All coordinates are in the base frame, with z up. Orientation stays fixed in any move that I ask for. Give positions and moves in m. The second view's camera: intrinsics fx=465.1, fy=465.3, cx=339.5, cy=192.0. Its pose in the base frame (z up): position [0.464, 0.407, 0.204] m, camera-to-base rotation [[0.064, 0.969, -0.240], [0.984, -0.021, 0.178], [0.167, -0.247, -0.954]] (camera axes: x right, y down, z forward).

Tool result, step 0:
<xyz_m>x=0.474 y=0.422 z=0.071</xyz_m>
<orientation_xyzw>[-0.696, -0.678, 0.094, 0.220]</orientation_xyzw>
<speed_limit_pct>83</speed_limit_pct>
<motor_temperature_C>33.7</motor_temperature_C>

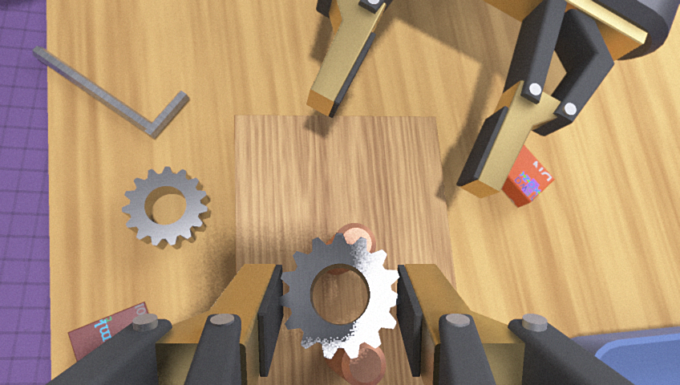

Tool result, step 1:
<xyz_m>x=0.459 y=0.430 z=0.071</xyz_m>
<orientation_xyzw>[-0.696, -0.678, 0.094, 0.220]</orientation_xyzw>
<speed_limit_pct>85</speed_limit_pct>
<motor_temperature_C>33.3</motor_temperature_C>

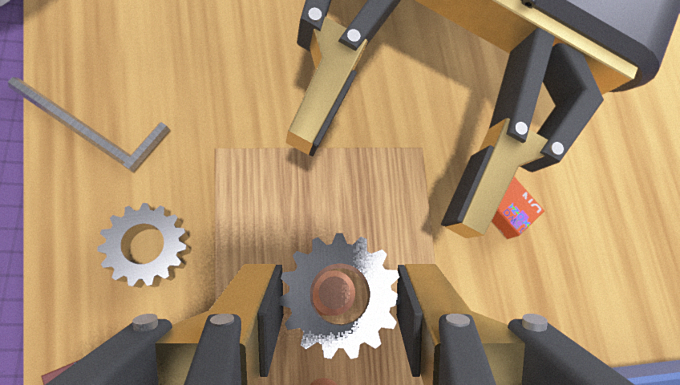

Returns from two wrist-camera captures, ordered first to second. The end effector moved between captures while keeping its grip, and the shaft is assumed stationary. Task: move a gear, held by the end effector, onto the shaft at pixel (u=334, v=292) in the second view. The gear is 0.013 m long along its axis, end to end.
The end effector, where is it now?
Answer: x=0.459 y=0.430 z=0.071
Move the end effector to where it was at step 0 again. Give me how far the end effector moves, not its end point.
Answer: x=0.015 y=-0.008 z=0.000
